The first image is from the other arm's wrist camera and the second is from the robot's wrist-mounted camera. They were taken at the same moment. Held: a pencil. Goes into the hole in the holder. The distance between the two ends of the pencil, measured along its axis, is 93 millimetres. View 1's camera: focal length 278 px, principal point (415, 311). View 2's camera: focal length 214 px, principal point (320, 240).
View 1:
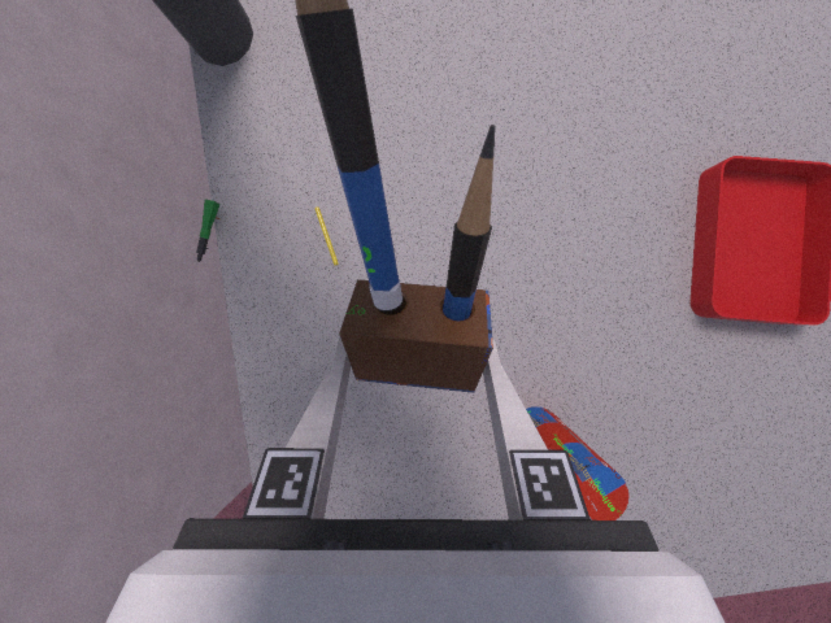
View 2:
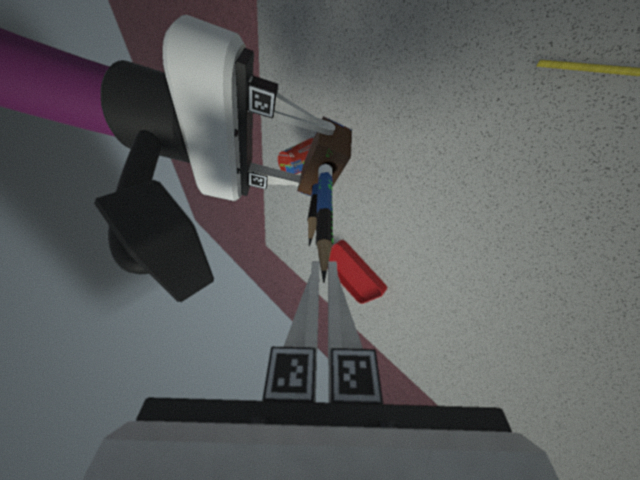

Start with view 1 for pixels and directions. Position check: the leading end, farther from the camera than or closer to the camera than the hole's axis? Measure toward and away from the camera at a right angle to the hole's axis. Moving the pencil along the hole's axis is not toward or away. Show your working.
View 1: leading end at (388, 301), hole at (391, 301)
View 2: leading end at (325, 169), hole at (329, 168)
Let g be the gap along the axis, d the offset away from view 1's camera, and s the offset to the right in view 1
s ≈ -1.0 mm
In view 1 it looks 0.2 mm out along the axis: 0.66 g + 0.75 d + 0.01 s = 0.2
In view 2 it looks -3.0 mm across the axis (right is positive): 1.0 d - 0.08 s = -3.0
Solving: g = 3.8 mm, d = -3.1 mm
=> closer
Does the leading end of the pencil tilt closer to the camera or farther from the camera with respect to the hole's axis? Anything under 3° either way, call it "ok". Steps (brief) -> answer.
If it were straight, the pencil would be seen about 41° from end-on
It's seen about 45° from end-on
Its back end leans 45 - 41 = 4° farther from the camera, so its leading end points closer to the camera
=> closer
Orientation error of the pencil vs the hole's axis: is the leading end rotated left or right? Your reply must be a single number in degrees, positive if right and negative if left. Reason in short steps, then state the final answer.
Leading end at (388, 301)
50 mm back along its center line: (352, 142)
If it were straight, that would be at (372, 146)
The difference has a component of 19.5 px left
At about 4.68 px/mm, that's 19.5 / 4.68 = 4.2 mm
Its back end leans asin(4.2 / 50) = 5° that way, so its leading end points right
=> 5
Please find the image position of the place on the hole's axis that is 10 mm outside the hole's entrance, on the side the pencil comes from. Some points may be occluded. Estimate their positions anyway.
(389, 282)
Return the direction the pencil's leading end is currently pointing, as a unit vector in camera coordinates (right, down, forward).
[0.08, 0.67, 0.74]
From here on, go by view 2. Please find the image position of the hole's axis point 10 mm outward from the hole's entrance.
(328, 177)
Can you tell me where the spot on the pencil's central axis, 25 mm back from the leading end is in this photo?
(325, 191)
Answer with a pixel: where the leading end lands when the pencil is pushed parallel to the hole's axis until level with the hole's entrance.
(325, 166)
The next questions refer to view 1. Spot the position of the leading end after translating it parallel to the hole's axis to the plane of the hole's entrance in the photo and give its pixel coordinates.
(389, 308)
